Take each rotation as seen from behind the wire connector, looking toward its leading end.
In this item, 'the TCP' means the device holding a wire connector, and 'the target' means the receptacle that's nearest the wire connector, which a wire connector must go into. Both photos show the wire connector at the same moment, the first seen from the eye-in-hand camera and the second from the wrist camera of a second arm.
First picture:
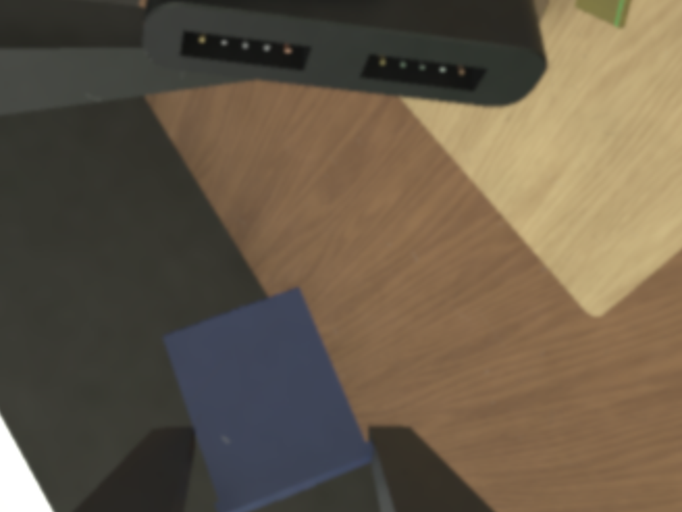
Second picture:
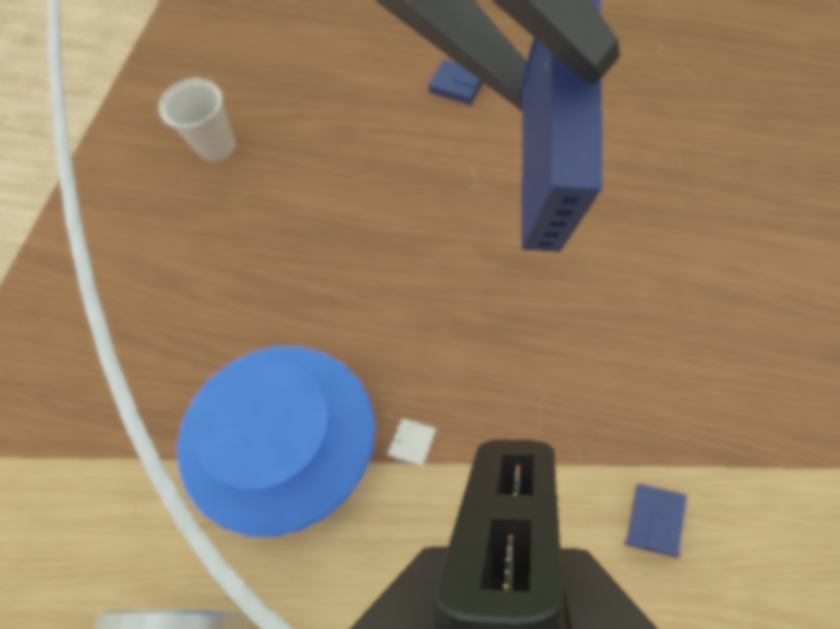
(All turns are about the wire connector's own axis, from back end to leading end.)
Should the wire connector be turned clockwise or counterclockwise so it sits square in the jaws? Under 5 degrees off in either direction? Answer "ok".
ok
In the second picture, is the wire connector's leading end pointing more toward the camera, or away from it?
Toward
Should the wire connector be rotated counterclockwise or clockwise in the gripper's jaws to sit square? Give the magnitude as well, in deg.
1 degree counterclockwise
